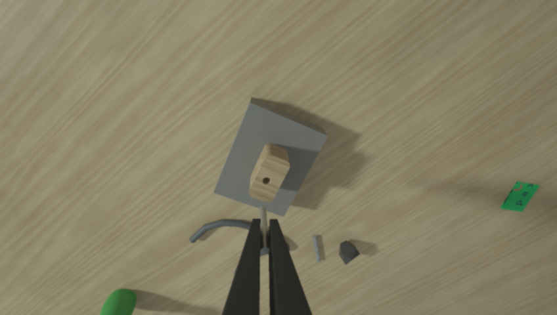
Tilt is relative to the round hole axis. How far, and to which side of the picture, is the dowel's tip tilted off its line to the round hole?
3° to the left
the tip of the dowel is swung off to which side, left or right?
left
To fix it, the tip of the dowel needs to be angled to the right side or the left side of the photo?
It needs to be angled to the right side.
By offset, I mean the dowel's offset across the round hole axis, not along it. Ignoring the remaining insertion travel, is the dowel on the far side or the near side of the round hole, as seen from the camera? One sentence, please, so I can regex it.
It is on the near side.
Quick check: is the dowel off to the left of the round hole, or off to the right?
It's off to the left.
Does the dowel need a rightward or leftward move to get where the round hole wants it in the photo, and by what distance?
Rightward, 3.0 mm
